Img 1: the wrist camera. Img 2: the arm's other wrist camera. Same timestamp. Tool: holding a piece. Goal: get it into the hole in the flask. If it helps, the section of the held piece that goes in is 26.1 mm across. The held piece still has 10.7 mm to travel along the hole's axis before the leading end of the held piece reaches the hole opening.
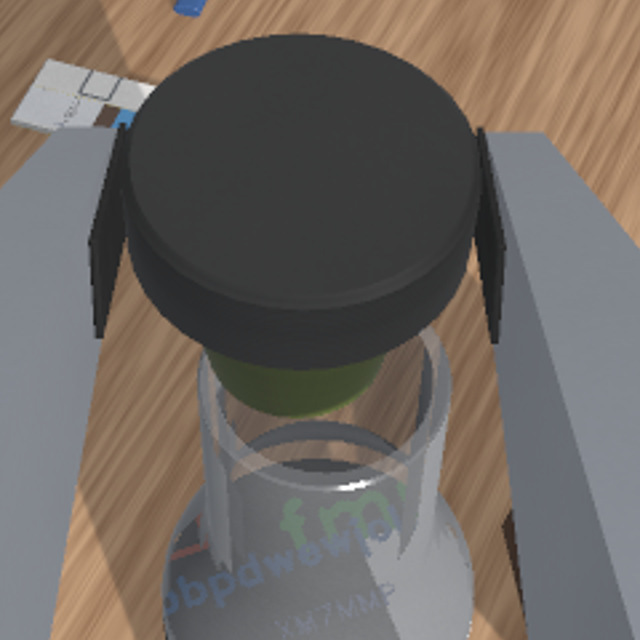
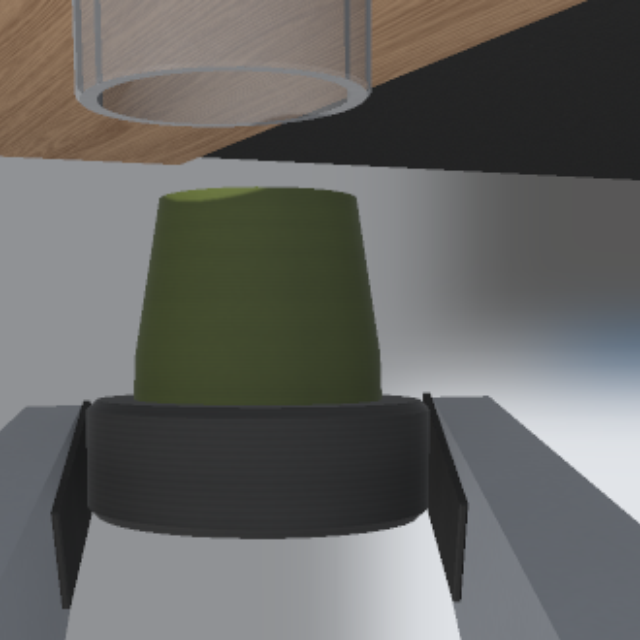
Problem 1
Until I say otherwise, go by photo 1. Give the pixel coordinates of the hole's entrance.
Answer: (324, 375)

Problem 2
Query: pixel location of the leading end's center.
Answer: (295, 341)

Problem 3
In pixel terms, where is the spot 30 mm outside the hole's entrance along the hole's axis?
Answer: (329, 224)

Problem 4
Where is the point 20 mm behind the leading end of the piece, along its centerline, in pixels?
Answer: (299, 236)

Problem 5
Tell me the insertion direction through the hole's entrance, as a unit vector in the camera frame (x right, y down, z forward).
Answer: [-0.01, 0.64, 0.77]

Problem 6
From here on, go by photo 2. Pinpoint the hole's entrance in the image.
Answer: (223, 100)

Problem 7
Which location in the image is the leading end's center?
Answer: (257, 199)

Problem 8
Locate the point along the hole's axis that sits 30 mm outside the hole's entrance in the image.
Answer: (228, 382)

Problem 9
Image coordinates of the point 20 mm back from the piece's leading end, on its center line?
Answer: (257, 389)

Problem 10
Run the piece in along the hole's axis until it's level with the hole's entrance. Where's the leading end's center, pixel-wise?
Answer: (256, 95)

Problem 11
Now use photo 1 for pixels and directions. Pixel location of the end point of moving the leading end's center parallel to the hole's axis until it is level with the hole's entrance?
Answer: (295, 390)

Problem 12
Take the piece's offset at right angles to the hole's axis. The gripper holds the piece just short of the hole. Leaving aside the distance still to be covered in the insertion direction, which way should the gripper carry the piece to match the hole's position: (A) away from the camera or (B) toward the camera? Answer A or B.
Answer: A

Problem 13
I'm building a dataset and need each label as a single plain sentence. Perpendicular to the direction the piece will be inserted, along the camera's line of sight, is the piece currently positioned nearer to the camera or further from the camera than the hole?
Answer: It is positioned nearer to the camera.

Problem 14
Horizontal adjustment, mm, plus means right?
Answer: 3 mm

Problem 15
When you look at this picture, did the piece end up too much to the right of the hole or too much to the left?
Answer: left
